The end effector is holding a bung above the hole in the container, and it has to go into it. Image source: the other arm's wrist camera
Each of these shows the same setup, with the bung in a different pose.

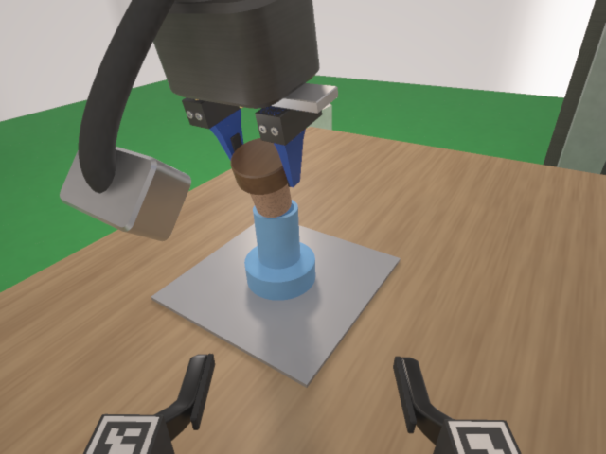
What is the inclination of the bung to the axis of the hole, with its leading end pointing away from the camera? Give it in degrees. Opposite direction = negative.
17
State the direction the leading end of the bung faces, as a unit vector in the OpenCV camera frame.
[0.14, 0.63, 0.76]

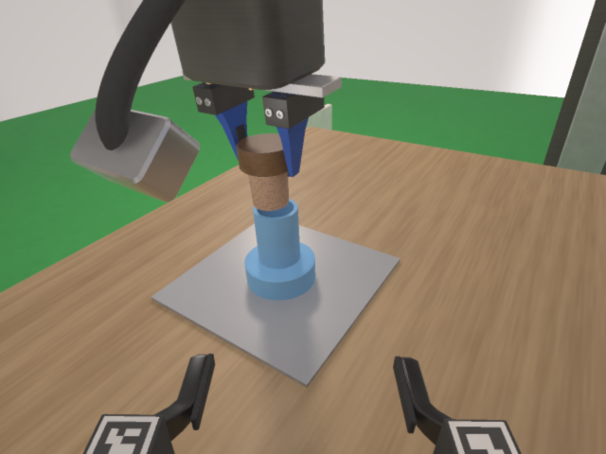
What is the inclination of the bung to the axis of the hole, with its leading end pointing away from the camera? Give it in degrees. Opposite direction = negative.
0
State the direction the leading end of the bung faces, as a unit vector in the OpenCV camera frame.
[0.04, 0.84, 0.54]

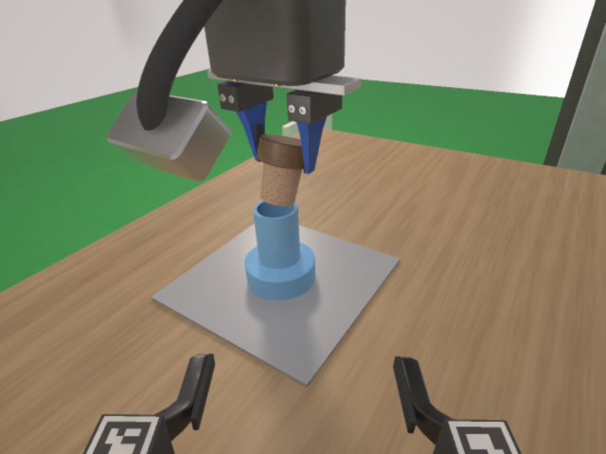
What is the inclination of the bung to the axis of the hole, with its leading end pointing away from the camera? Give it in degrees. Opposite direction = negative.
-11
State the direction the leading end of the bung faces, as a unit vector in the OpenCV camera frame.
[-0.18, 0.92, 0.34]
